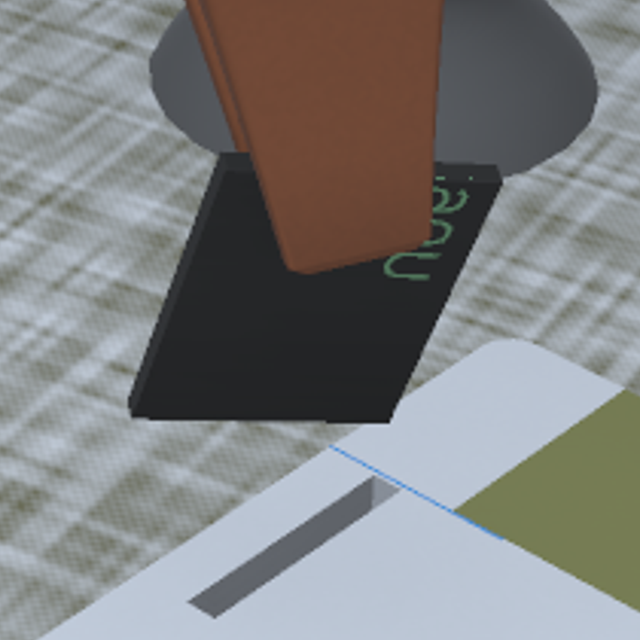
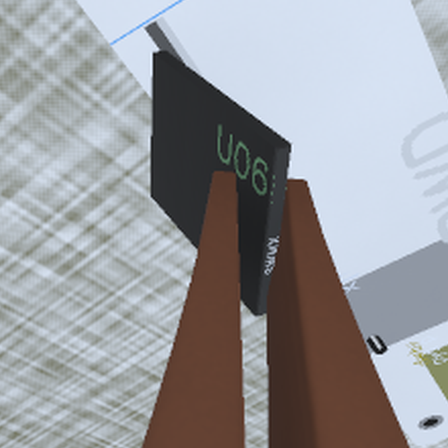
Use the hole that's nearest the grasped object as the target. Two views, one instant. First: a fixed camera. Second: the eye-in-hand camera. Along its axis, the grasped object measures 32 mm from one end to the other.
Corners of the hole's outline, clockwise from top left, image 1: [186, 602], [374, 474], [401, 489], [214, 618]
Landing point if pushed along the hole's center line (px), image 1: [256, 499]
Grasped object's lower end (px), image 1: [259, 413]
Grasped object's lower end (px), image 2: [157, 126]
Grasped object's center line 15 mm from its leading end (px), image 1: [306, 303]
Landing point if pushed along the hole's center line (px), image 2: [148, 91]
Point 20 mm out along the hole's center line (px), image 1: [305, 359]
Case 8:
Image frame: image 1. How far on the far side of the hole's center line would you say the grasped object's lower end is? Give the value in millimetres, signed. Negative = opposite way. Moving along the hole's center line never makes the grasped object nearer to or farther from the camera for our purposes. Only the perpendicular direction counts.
6.3
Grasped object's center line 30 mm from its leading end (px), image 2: [264, 228]
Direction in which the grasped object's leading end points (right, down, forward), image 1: [-0.28, 0.61, 0.74]
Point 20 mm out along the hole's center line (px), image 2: [219, 157]
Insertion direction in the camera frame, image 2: [-0.11, -0.66, 0.74]
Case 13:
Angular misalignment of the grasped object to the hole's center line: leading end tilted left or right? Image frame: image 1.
Left
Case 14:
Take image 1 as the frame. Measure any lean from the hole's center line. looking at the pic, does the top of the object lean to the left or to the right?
right
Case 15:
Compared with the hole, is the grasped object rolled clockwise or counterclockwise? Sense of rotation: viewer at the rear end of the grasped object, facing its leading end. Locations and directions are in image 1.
Clockwise
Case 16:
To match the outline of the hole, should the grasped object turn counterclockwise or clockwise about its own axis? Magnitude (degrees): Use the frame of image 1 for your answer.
Counterclockwise, 35°
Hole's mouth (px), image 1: [296, 544]
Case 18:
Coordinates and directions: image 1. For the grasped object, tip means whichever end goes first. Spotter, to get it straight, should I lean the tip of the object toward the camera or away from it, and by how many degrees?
Toward the camera, 13°
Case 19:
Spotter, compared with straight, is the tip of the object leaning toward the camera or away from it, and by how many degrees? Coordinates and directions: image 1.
Away from the camera, 13°
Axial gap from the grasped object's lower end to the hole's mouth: 9.5 mm
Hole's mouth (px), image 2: [193, 79]
